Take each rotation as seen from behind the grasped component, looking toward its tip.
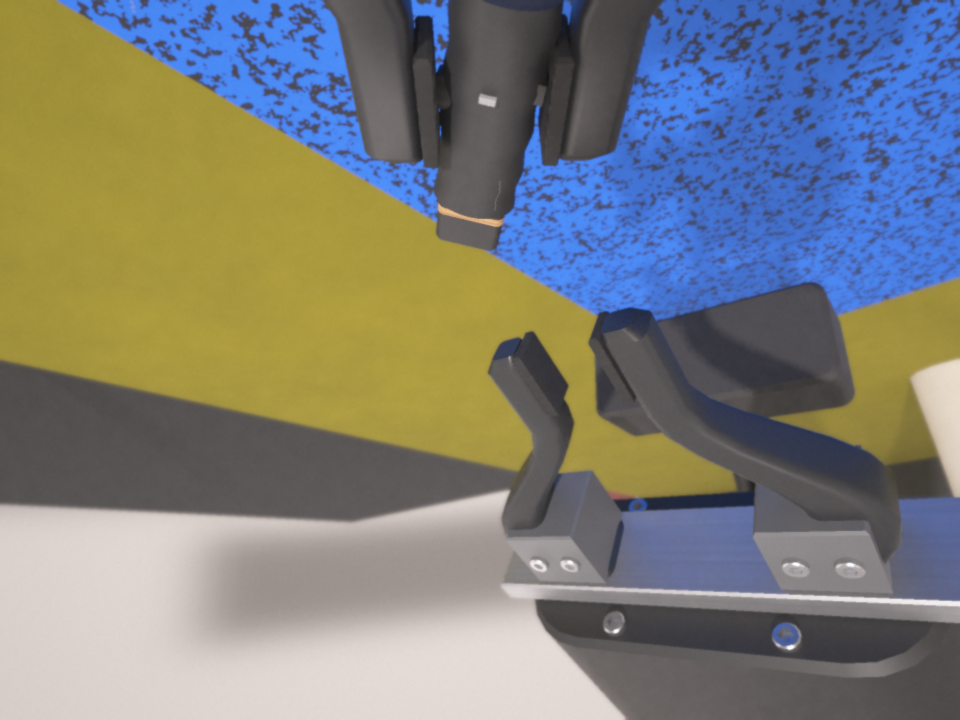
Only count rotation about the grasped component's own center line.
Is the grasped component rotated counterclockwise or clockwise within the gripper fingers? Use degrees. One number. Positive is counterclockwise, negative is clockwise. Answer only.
-12.4

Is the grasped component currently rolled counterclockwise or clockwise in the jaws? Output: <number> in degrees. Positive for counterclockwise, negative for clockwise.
-12.4

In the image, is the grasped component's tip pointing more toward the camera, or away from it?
Away
